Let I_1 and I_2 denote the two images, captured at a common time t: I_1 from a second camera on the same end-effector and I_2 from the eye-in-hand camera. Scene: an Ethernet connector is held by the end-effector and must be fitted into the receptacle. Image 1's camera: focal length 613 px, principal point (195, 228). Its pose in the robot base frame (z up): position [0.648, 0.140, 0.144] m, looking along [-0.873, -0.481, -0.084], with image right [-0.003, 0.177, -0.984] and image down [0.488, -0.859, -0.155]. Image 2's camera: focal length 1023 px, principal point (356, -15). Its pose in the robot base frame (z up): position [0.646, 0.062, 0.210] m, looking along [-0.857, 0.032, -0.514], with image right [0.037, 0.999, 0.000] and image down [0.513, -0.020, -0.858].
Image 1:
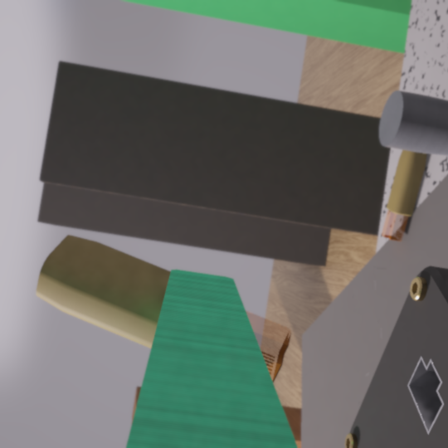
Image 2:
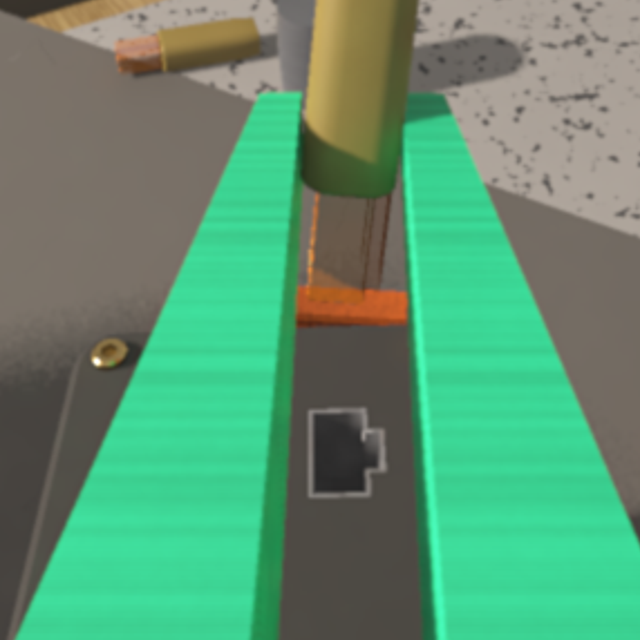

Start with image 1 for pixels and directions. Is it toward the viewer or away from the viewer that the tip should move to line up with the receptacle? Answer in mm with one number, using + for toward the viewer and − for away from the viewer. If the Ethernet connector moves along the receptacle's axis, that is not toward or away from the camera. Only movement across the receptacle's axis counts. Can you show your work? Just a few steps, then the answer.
Image 1: tip at (280, 358), receptacle at (424, 394)
Image 2: tip at (335, 277), receptacle at (338, 451)
Let g be the gap along the axis, d the offset away from image 1's camera, and s the offset downward in image 1
s ≈ -3.0 mm
In image 1 it looks 26.9 mm out along the axis: 0.89 g + 0.45 d + 0.01 s = 26.9
In image 2 it looks -0.1 mm across the axis (right is positive): -0.65 d - 0.76 s = -0.1
Solving: g = 28.4 mm, d = 3.7 mm
=> 3.7
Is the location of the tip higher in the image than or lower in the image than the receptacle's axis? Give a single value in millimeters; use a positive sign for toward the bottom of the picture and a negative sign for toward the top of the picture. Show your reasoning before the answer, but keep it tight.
Tip at (280, 358), receptacle at (424, 394)
Gap along the axis ≈ 28.3 mm
Pushed straight in, it lands at (417, 377)
Its miss has a component of 15.5 px toward the top of the picture
Scale that way ≈ 5.17 px/mm
Offset = 15.5 / 5.17 = 3.0 mm
=> -3.0
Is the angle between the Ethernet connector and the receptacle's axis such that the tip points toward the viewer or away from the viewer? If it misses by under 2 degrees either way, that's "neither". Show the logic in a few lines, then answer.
If it were straight, the Ethernet connector would be seen about 76° from end-on
It's seen about 83° from end-on
Its tail end leans 83 - 76 = 7° away from the viewer, so its tip points toward the viewer
=> toward
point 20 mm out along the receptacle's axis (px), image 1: (325, 380)
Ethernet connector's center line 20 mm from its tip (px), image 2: (351, 130)
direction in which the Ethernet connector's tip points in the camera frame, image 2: [-0.10, 0.96, 0.28]
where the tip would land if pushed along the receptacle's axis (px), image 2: (337, 421)
